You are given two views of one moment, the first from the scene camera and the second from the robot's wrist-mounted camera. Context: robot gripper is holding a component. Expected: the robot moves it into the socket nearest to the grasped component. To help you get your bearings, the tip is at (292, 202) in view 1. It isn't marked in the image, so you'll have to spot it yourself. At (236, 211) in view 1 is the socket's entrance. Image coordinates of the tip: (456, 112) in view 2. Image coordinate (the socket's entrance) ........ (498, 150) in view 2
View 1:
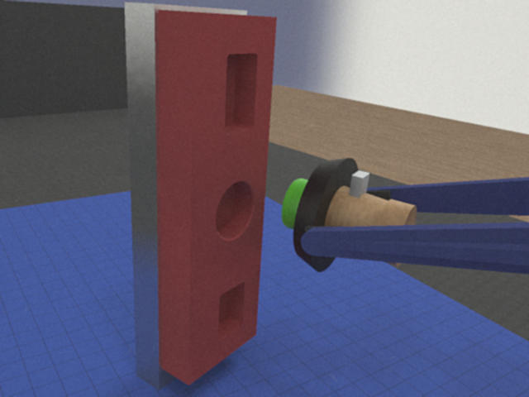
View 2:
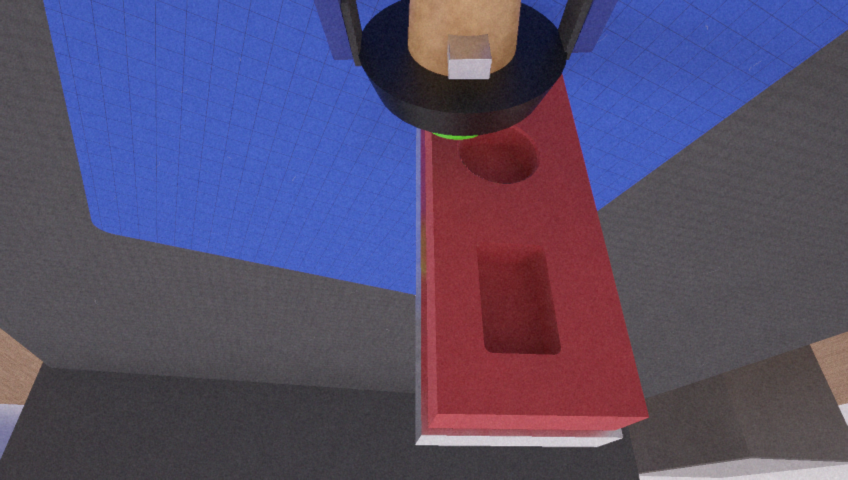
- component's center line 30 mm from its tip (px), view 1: (353, 220)
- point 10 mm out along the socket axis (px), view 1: (253, 216)
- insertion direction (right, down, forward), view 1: [-0.81, -0.25, 0.54]
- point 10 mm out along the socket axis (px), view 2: (506, 128)
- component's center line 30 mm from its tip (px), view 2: (464, 13)
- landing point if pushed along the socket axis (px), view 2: (446, 157)
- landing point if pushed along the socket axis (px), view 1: (259, 192)
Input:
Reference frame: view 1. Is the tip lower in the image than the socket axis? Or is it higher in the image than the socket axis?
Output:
higher
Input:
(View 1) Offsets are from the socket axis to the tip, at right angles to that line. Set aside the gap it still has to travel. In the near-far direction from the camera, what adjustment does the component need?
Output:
Move it nearer the camera.
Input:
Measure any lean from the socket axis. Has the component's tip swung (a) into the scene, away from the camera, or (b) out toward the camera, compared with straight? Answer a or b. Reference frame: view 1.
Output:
b
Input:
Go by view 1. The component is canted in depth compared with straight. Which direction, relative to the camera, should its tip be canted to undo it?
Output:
Away from the camera
